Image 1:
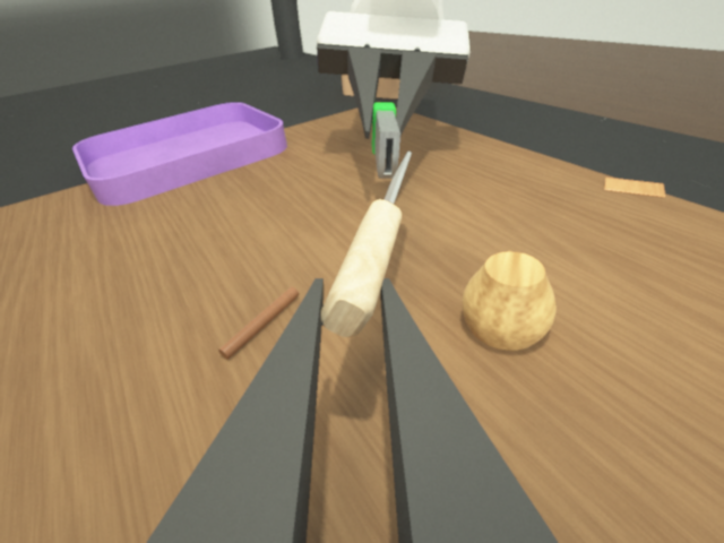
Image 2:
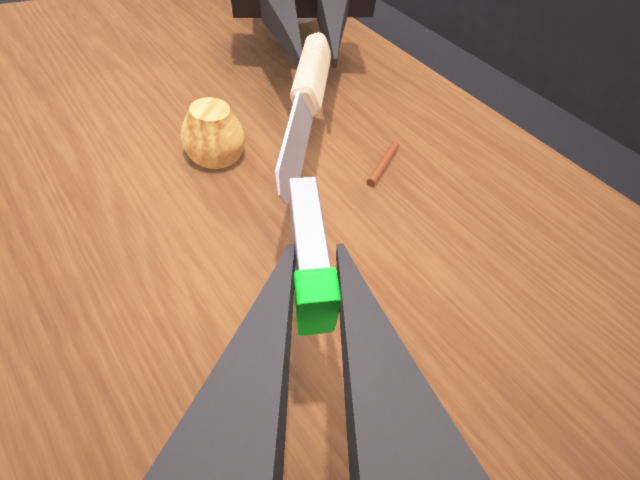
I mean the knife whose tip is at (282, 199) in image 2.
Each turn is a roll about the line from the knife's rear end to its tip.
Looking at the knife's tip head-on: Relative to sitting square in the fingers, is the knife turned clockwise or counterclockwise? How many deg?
Counterclockwise, 24°

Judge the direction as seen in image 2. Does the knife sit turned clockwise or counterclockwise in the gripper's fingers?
Counterclockwise

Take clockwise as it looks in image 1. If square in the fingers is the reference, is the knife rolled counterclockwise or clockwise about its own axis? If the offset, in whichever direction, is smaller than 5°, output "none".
Clockwise
